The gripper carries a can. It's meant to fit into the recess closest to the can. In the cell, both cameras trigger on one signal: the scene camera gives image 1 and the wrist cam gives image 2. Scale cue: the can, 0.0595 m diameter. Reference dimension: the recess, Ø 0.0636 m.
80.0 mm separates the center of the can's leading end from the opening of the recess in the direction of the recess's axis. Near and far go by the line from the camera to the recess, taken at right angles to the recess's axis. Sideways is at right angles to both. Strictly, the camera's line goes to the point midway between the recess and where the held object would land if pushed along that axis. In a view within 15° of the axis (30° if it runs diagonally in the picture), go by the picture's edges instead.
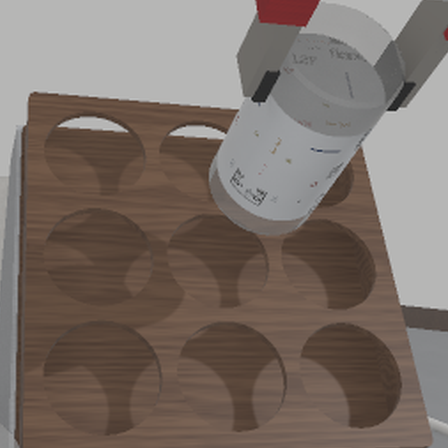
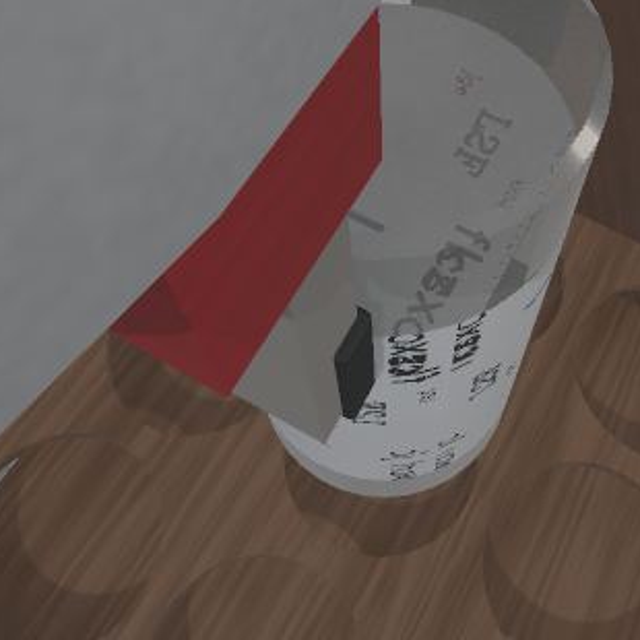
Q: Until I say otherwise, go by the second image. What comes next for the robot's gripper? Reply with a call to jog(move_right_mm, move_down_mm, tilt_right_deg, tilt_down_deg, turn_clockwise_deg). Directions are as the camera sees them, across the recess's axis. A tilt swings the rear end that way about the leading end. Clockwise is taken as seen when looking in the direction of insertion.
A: jog(0.0, -0.7, 2, 1, 0)
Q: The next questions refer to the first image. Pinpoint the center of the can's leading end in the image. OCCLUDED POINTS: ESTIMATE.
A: [260, 188]
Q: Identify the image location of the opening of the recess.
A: [218, 259]
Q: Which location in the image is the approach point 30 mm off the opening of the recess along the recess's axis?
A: [233, 234]
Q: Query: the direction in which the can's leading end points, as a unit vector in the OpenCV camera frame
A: [-0.30, 0.57, 0.76]
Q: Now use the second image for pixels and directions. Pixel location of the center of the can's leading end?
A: [385, 369]
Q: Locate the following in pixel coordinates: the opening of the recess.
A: [381, 448]
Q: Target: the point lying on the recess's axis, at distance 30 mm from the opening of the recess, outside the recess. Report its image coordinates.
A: [382, 423]
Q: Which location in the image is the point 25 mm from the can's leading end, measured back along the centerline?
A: [384, 329]
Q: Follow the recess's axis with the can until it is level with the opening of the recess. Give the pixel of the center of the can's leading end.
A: [381, 450]
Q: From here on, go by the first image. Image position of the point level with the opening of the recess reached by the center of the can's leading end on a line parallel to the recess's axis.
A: [219, 258]
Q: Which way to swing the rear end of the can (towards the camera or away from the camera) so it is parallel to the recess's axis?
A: Away
